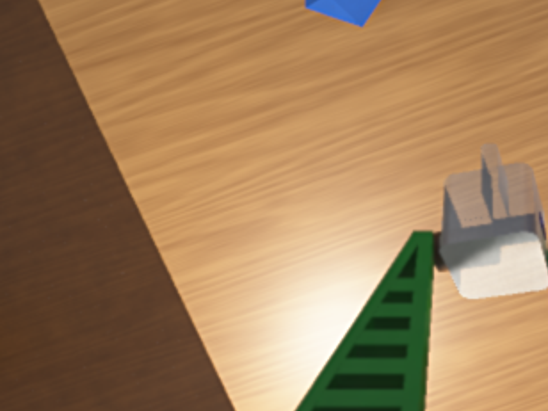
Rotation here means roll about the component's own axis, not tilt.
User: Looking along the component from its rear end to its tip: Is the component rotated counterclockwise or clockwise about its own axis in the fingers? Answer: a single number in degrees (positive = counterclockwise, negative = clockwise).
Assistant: 14
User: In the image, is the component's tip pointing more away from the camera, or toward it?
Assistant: Away
